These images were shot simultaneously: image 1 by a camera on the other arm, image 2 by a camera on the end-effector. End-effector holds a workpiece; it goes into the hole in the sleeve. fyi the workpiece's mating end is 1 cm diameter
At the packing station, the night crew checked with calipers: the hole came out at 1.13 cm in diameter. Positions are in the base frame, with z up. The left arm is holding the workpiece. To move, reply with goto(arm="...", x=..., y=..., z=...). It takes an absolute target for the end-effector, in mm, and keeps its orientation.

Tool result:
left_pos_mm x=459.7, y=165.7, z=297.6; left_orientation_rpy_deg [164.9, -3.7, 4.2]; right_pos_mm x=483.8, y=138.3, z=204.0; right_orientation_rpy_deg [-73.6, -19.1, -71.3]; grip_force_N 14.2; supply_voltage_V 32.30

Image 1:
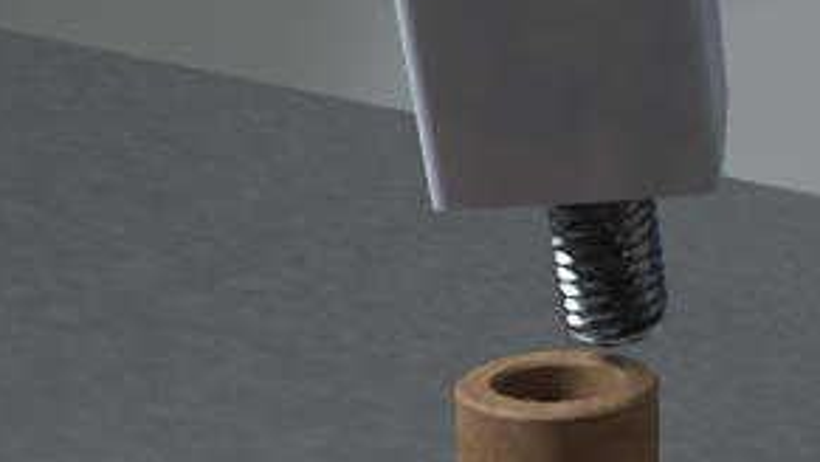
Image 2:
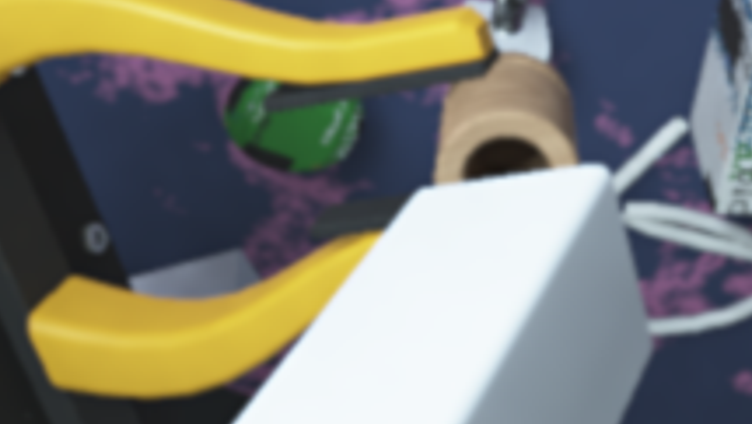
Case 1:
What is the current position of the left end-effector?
x=459.7, y=165.7, z=297.6
